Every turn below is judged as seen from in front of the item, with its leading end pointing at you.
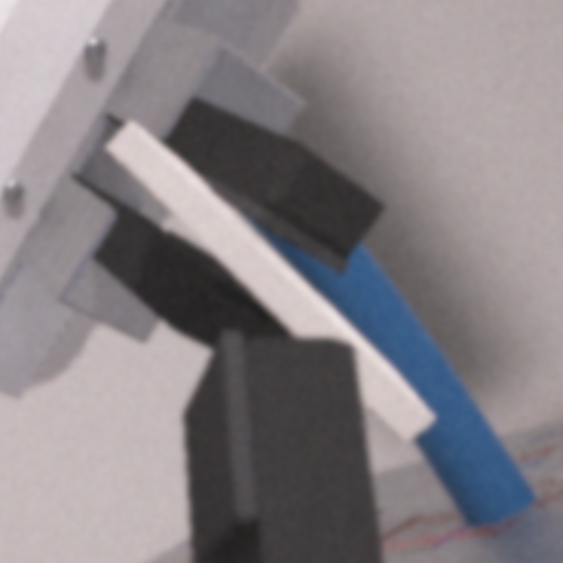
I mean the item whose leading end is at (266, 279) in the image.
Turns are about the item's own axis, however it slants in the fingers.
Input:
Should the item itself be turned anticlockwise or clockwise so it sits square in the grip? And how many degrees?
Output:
anticlockwise, 12 degrees
